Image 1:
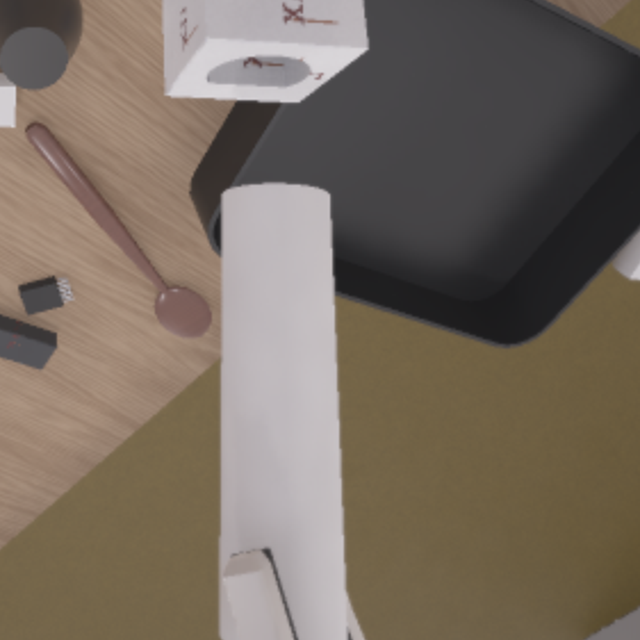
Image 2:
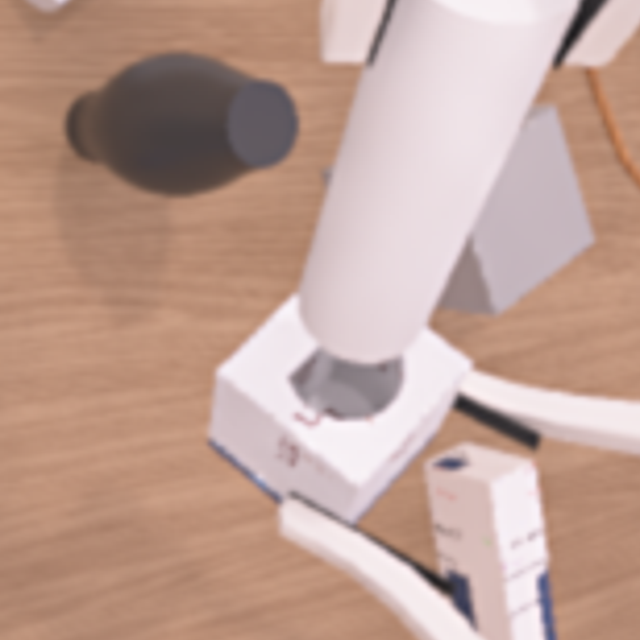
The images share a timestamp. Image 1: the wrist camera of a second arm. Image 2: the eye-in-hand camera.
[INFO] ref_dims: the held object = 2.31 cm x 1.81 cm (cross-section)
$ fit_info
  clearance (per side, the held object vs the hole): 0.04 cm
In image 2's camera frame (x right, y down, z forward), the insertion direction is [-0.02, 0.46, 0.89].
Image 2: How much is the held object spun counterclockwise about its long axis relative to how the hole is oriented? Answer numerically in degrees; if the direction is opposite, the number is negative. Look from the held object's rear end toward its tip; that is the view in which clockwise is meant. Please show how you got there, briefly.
Across its tip, its midline runs from (332, 267) to (390, 344)
Matched to the hole, that would run from (321, 274) to (401, 336)
So it's rolled about 17° clockwise
Answer: -17
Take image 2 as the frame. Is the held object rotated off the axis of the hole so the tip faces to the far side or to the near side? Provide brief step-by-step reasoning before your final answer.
If it were straight, the held object would be seen about 30° from end-on
It's seen about 33° from end-on
Its rear end leans 33 - 30 = 3° to the far side, so its tip points to the near side
Answer: near side
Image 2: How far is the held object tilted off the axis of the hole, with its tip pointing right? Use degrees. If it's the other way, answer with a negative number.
-2
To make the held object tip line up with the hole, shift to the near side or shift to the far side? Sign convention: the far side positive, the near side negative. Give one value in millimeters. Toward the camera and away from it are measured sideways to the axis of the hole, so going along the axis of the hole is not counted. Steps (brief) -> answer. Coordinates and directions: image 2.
Image 2: tip at (361, 305), hole at (345, 366)
Image 1: tip at (275, 195), hole at (258, 75)
Let g be the gap along the axis, d the offset away from image 2's camera, and s the offset to the right in image 2
s ≈ -0.7 mm
In image 2 it looks 11.1 mm out along the axis: 0.45 g + 0.89 d = 11.1
In image 1 it looks 26.9 mm out along the axis: 0.94 g + 0.01 d - 0.35 s = 26.9
Solving: g = 28.4 mm, d = -1.9 mm
Answer: 1.9
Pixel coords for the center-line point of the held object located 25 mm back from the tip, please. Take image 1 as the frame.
(277, 311)
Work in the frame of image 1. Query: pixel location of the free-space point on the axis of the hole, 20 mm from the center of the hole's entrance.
(263, 158)
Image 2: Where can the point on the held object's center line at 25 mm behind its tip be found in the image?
(390, 226)
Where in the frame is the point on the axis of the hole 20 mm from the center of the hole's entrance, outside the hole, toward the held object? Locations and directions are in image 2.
(360, 319)
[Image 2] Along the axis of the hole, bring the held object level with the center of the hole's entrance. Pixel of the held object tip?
(339, 373)
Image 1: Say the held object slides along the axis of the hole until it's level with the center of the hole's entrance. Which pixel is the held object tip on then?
(266, 75)
